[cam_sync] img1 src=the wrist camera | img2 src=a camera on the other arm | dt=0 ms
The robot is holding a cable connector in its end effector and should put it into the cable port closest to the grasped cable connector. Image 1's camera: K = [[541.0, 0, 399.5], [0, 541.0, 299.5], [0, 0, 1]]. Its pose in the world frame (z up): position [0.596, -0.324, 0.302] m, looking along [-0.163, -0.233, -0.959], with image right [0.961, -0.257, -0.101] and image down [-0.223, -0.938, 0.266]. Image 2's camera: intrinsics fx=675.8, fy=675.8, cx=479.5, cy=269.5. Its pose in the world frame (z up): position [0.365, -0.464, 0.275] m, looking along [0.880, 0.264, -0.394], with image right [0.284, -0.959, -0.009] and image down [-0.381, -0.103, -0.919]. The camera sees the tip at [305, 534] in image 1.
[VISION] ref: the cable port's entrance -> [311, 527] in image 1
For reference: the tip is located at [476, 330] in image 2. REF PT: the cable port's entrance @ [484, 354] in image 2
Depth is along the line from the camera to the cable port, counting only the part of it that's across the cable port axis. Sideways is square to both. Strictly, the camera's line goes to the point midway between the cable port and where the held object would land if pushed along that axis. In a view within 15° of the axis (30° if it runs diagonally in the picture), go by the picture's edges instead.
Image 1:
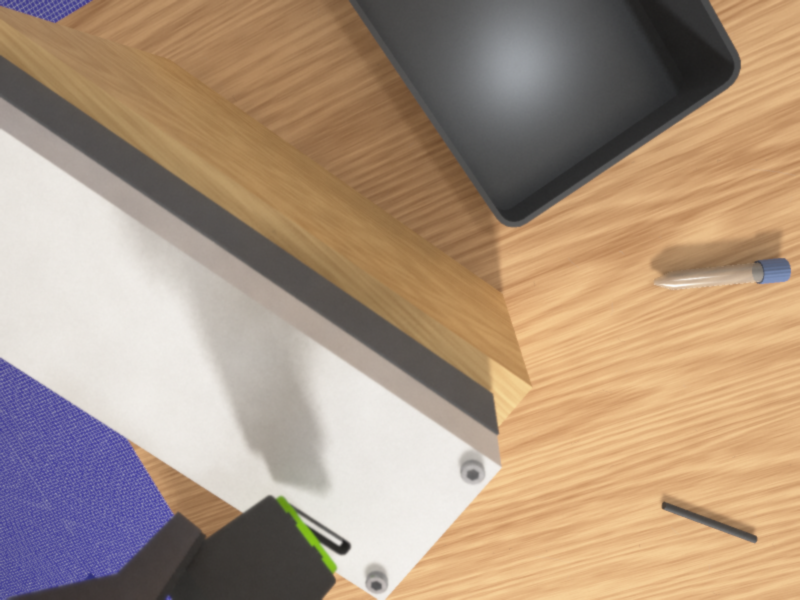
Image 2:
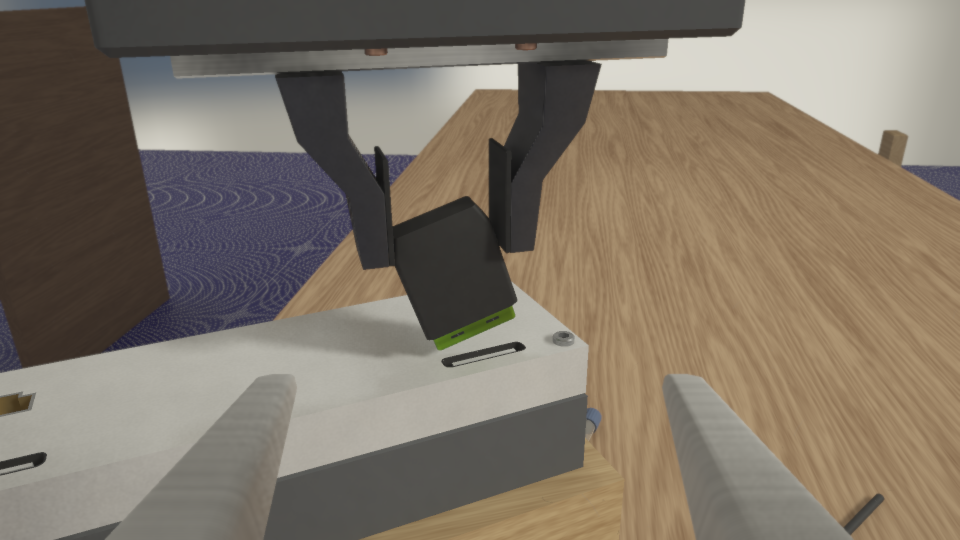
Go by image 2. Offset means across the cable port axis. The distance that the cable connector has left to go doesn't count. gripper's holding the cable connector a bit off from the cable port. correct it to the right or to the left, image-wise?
to the right
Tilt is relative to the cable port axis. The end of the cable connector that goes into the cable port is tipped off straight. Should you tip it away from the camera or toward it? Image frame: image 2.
toward
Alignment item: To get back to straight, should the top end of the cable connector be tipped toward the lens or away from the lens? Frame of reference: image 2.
The top end should be tipped 8° away from the lens.
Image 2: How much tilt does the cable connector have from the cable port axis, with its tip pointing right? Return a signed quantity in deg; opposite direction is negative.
17
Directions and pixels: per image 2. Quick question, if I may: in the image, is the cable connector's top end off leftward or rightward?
It is off 17° leftward.
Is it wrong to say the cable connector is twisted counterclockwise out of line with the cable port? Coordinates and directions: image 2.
Yes
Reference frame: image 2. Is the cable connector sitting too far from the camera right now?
Yes
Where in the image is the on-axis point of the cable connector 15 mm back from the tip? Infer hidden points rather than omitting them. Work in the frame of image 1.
[273, 563]
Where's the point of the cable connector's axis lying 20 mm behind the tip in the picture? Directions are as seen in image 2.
[454, 275]
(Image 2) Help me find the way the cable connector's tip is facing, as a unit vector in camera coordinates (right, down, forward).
[0.30, 0.82, 0.49]
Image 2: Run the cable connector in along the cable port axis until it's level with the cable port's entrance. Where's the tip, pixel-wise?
[476, 351]
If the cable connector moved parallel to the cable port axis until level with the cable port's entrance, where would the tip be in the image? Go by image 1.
[311, 518]
